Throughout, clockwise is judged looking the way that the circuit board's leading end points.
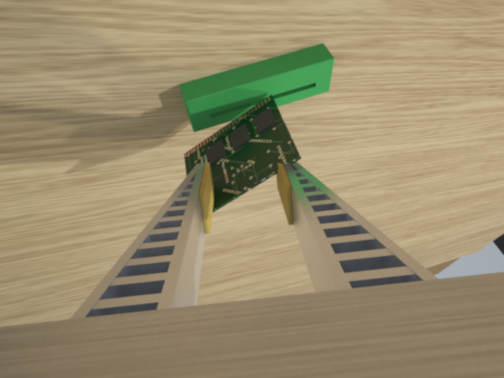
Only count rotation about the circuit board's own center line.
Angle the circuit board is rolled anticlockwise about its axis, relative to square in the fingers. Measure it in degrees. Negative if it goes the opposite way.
29
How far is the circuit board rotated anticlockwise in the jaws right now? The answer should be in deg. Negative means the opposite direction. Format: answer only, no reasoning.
29
